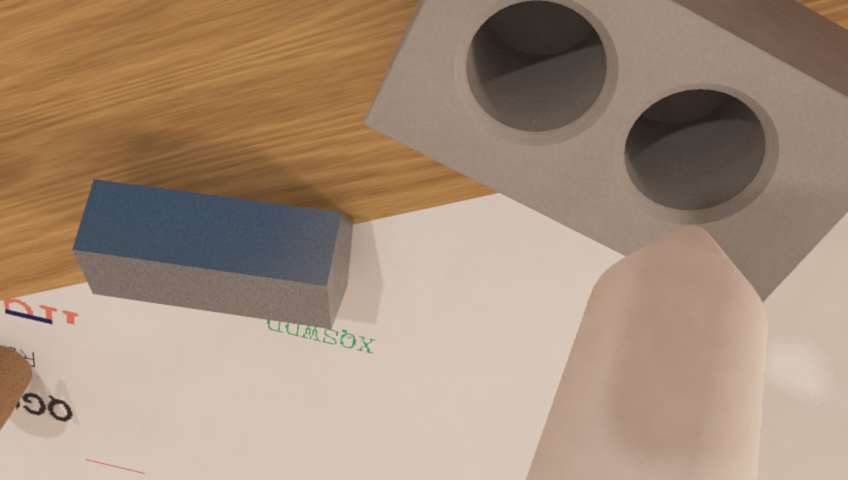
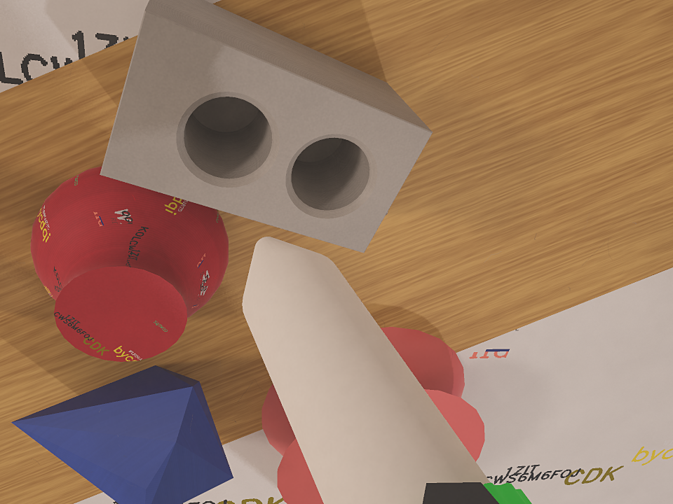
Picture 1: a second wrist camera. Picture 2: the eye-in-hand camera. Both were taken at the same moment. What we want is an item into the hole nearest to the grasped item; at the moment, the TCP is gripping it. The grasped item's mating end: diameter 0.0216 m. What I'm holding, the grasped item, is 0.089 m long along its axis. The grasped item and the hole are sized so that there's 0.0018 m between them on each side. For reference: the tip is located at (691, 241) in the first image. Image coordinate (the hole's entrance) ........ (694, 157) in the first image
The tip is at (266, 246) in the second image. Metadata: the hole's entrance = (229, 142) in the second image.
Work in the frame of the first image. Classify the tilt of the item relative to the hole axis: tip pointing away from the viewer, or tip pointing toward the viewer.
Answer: Away
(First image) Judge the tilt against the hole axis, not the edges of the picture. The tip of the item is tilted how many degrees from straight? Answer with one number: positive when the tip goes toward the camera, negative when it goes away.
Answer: -4°
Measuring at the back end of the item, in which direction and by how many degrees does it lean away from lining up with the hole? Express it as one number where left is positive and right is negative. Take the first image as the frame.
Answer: +11°
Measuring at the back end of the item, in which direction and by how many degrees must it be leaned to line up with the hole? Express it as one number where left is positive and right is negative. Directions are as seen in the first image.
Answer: -11°
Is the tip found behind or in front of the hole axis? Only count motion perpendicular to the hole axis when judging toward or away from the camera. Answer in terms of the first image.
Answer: In front
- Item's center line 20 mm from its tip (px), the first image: (674, 325)
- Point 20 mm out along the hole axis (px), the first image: (706, 214)
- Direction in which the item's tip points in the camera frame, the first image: [0.34, -0.51, 0.79]
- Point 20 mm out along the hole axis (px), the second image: (232, 172)
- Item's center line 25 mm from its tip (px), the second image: (302, 311)
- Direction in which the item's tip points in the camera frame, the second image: [-0.39, -0.53, 0.75]
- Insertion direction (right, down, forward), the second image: [-0.20, -0.56, 0.81]
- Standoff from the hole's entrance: 43 mm
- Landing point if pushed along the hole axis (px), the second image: (252, 168)
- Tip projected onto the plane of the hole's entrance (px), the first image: (669, 110)
